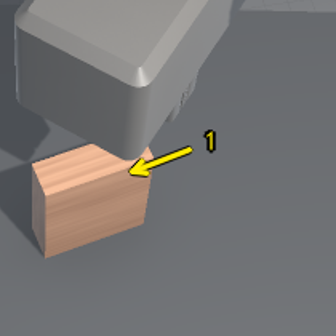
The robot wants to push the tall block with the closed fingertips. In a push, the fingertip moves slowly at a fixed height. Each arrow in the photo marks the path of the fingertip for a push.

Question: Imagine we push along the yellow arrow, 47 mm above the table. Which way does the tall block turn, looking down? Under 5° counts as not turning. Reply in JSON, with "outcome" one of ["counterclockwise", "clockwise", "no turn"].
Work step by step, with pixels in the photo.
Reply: The push goes from (189, 149) to (132, 171).
In the photo, it goes mostly left.
The center of mass is at (90, 195). Projected to the push's height, it's at (90, 187).
The push's line passes through the center of mass.
Pushing left, through the center of mass, slides it with almost no turn.
Answer: {"outcome": "no turn"}
